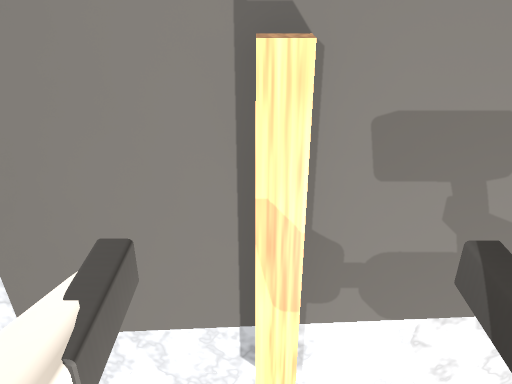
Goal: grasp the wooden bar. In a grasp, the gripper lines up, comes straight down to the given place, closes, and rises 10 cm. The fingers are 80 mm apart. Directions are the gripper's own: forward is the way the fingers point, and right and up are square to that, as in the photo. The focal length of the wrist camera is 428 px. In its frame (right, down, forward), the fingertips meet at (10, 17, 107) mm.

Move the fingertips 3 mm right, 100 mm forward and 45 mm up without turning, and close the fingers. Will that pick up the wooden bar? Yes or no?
Yes

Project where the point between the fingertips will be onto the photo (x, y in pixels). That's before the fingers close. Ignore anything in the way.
(289, 29)

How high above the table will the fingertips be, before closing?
9 mm
